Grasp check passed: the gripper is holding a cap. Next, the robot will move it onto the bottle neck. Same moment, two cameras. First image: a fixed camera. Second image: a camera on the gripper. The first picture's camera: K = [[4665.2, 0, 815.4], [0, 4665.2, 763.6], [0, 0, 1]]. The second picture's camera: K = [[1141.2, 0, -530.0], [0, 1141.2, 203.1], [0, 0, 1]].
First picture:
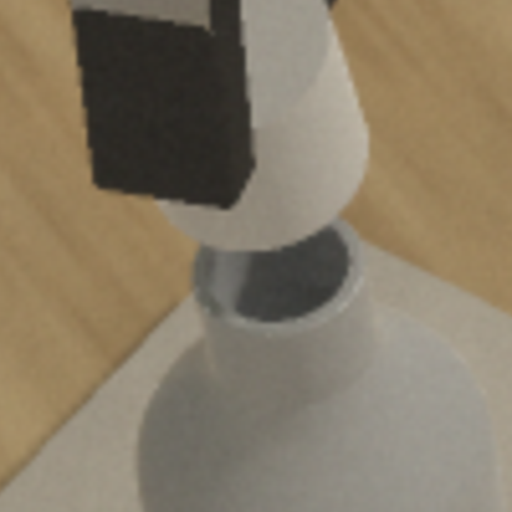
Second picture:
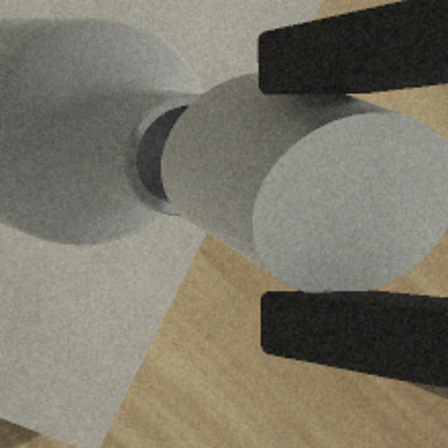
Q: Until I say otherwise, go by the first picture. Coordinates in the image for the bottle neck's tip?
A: (277, 266)
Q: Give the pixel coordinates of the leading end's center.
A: (258, 157)
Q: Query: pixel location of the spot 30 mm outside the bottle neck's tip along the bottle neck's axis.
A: (243, 99)
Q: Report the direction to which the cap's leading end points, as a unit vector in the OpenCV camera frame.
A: [0.09, 0.42, 0.90]
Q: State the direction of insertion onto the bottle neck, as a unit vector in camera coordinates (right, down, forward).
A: [0.04, 0.57, 0.82]
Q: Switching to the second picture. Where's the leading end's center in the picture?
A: (248, 154)
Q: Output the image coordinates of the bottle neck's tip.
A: (188, 155)
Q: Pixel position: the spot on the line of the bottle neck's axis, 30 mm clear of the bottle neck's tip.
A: (307, 180)
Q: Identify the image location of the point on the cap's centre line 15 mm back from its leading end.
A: (309, 184)
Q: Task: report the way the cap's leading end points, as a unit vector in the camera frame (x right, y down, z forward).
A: [0.05, -0.33, 0.94]
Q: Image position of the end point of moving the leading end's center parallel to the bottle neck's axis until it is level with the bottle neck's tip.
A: (185, 142)
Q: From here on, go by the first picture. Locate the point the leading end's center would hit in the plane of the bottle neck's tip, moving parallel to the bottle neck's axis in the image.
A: (277, 251)
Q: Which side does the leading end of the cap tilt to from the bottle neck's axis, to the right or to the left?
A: right
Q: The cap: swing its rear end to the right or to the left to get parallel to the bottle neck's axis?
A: right
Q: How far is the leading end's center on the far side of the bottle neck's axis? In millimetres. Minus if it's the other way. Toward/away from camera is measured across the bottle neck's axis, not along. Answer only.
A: 2.4
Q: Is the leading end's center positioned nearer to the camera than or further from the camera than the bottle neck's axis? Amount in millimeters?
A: 2.4 mm further
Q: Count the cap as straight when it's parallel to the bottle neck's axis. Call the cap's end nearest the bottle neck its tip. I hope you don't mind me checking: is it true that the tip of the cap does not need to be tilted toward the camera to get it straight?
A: No
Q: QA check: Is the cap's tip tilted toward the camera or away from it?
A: The tip is tilted 9° away from the camera.
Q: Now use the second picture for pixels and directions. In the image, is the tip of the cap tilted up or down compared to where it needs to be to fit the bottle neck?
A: up
